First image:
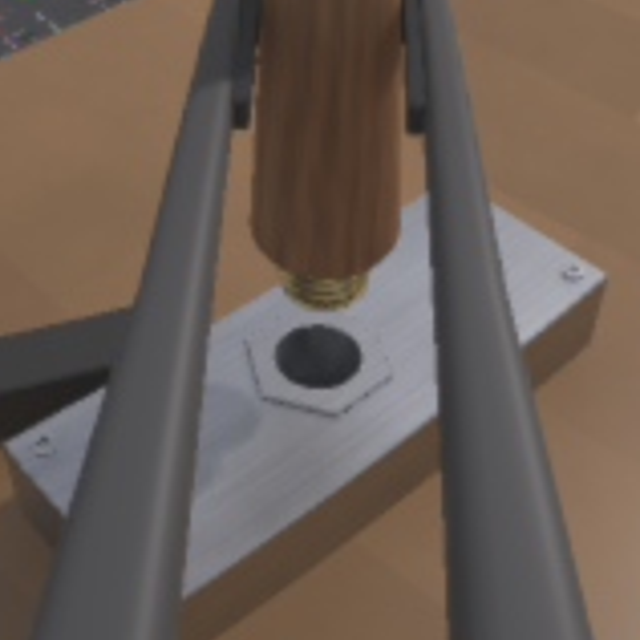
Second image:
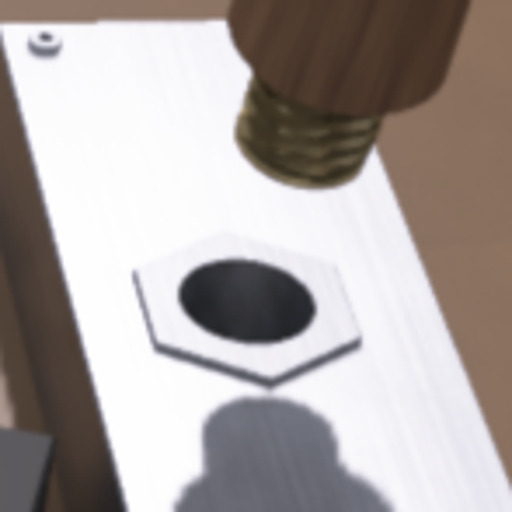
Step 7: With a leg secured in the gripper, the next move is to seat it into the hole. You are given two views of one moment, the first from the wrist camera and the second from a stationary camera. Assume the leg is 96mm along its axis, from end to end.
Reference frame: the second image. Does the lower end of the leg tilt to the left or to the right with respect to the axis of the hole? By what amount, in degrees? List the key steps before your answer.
Lower end at (299, 147)
10 mm back along its center line: (325, 75)
If it were straight, that would be at (316, 70)
The difference has a component of 9.3 px to the right
At about 9.21 px/mm, that's 9.3 / 9.21 = 1.0 mm
Its upper end leans asin(1.0 / 10) = 6° that way, so its lower end points to the left
So: Left, 6°
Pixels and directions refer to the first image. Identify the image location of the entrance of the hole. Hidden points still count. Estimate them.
(318, 356)
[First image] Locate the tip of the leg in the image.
(323, 278)
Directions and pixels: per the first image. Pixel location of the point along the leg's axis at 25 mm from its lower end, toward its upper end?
(326, 178)
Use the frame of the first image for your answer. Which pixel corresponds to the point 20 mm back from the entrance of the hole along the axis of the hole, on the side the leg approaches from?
(322, 280)
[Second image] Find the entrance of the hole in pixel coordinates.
(246, 301)
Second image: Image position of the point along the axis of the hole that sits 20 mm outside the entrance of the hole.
(278, 159)
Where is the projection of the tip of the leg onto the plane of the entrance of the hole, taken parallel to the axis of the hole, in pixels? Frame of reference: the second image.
(261, 307)
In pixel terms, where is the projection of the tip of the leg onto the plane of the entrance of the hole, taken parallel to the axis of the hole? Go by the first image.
(318, 364)
